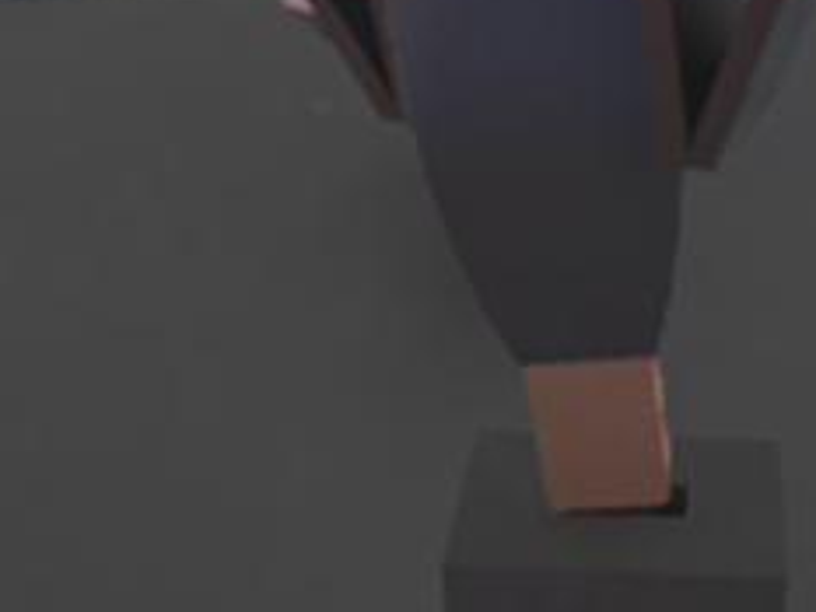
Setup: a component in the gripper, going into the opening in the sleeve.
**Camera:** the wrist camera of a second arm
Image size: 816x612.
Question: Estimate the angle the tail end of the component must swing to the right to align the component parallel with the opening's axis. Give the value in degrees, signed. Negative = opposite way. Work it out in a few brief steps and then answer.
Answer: Tip at (611, 493)
30 mm back along its center line: (547, 84)
If it were straight, that would be at (615, 46)
The difference has a component of 65.7 px to the left
At about 18.06 px/mm, that's 65.7 / 18.06 = 3.6 mm
Its tail end leans asin(3.6 / 30) = 7° that way, so its tip points to the right
Answer: +7
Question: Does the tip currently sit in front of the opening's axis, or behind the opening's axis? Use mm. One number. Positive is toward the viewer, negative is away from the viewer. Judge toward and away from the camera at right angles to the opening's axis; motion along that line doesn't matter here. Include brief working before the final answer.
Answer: Tip at (611, 493), opening at (621, 498)
Gap along the axis ≈ 1.8 mm
Pushed straight in, it lands at (611, 516)
Its miss has a component of 17.9 px toward the viewer
Scale that way ≈ 8.15 px/mm
Offset = 17.9 / 8.15 = 2.2 mm
Answer: +2.2
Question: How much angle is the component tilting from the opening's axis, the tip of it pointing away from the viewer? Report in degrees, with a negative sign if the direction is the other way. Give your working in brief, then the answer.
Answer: If it were straight, the component would be seen about 57° from end-on
It's seen about 48° from end-on
Its tail end leans 57 - 48 = 9° toward the viewer, so its tip points away from the viewer
Answer: +9
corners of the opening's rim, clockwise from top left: (557, 479), (688, 484), (687, 517), (552, 512)
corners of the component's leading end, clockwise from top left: (560, 483), (664, 476), (664, 503), (557, 510)
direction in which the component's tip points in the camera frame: [0.11, 0.78, 0.61]
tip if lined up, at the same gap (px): (621, 475)
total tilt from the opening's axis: 12°
